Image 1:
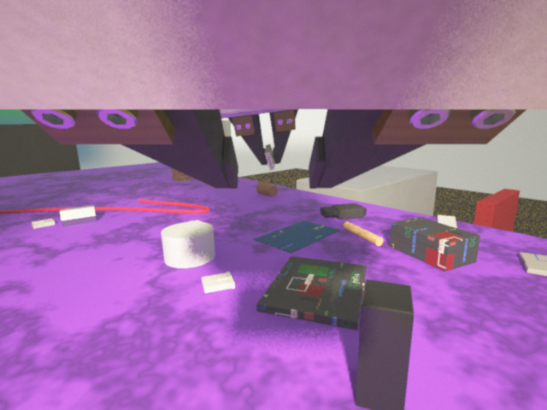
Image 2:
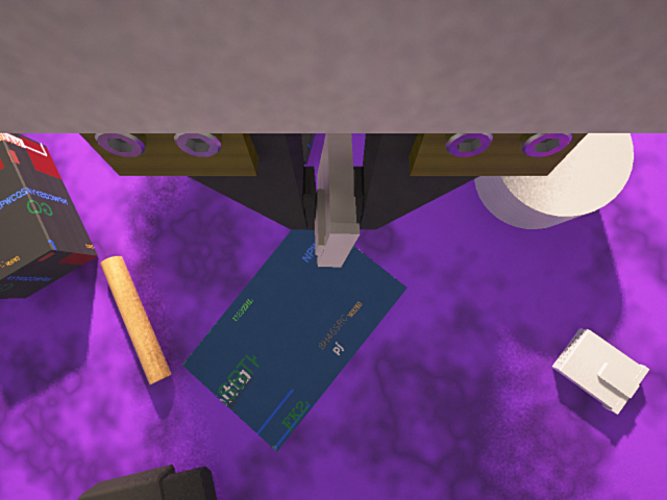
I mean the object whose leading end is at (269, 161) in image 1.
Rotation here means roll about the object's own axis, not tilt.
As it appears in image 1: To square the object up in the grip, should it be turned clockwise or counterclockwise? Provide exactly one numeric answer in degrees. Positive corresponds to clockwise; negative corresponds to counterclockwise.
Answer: 9
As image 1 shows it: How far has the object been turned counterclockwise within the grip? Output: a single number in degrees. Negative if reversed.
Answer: 9
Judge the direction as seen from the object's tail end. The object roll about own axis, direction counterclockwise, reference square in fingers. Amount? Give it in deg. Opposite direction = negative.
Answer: -9
